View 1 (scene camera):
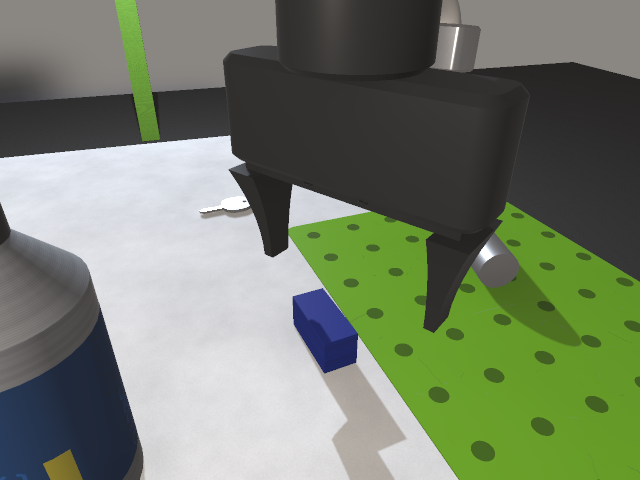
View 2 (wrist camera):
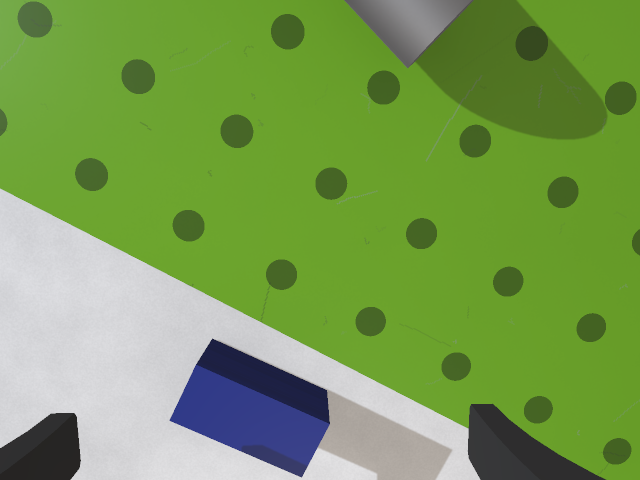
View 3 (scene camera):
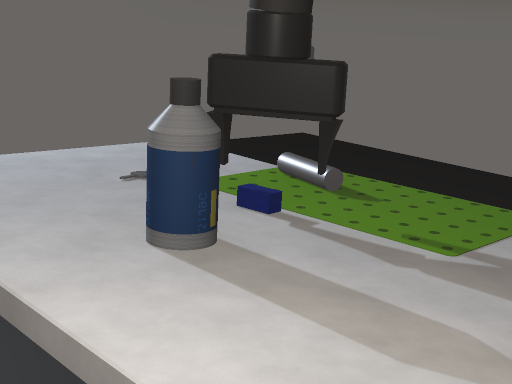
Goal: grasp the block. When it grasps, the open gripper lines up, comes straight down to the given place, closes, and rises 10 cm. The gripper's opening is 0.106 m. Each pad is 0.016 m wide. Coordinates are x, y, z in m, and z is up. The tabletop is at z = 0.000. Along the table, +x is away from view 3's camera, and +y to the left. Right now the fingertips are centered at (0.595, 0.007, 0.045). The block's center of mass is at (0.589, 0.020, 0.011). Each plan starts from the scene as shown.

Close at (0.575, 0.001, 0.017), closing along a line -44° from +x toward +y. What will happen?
It's held firmly, and lifts cleanly.

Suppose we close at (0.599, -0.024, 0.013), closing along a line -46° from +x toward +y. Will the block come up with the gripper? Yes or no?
No

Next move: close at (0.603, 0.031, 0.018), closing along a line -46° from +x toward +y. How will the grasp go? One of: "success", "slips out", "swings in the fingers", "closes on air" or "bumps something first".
success

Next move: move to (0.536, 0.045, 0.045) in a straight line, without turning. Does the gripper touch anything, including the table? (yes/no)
no

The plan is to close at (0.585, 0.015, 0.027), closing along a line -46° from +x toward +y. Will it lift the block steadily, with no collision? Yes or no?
No

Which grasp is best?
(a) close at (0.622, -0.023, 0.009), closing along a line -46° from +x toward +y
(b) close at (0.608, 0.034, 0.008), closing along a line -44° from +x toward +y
(b)

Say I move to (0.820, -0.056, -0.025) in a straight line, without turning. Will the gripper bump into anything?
Yes.

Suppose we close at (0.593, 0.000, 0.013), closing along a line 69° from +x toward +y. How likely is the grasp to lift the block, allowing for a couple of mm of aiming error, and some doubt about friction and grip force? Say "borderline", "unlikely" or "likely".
borderline

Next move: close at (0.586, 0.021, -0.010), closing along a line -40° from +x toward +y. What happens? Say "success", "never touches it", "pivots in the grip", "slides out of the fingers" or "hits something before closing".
hits something before closing

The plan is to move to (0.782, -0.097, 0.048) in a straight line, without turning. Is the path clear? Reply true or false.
true
